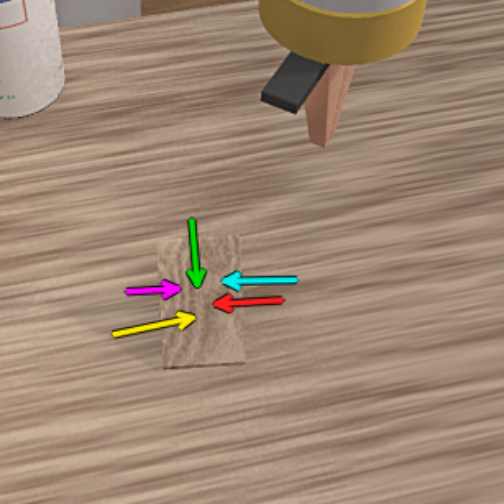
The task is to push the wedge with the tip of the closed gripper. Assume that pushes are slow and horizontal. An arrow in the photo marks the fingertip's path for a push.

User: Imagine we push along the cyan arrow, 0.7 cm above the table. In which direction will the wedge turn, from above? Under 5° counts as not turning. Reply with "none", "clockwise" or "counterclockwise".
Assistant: counterclockwise

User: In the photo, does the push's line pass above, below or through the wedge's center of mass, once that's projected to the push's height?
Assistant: Above it

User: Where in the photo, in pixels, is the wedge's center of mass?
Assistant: (200, 298)

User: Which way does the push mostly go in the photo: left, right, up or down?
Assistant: left

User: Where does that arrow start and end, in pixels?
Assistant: From (295, 279) to (225, 281)
